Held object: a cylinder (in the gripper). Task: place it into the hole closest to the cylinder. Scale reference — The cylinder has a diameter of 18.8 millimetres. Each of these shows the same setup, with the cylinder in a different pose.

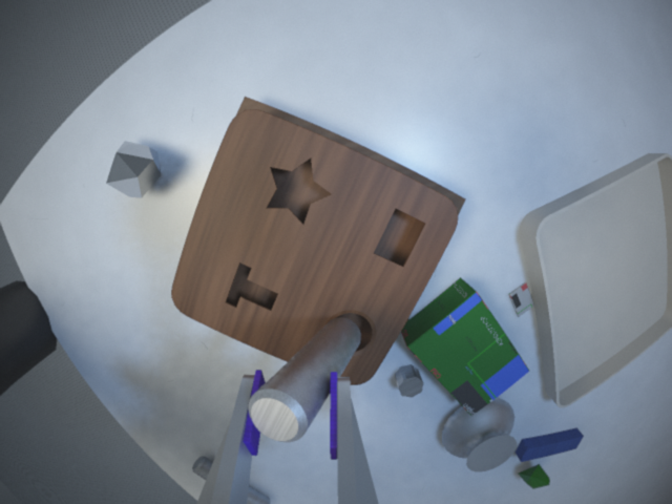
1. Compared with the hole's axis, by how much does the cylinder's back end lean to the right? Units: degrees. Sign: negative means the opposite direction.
-14.9
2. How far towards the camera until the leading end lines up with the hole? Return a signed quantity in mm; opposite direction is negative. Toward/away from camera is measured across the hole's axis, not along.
-1.8
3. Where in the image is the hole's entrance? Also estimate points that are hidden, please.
(349, 334)
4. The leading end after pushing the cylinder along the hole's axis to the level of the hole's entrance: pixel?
(342, 331)
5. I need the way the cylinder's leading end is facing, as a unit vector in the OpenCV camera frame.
[0.27, -0.09, 0.96]

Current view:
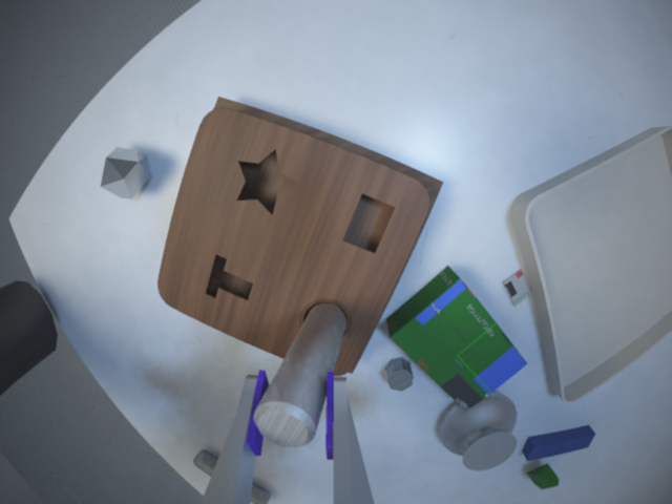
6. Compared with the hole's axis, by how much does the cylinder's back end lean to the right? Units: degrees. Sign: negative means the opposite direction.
-4.1
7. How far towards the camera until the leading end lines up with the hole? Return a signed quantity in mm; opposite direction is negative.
-3.4
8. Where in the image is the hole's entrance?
(325, 323)
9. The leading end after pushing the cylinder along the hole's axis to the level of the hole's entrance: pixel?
(327, 317)
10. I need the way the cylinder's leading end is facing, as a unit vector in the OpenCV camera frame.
[0.14, -0.23, 0.96]
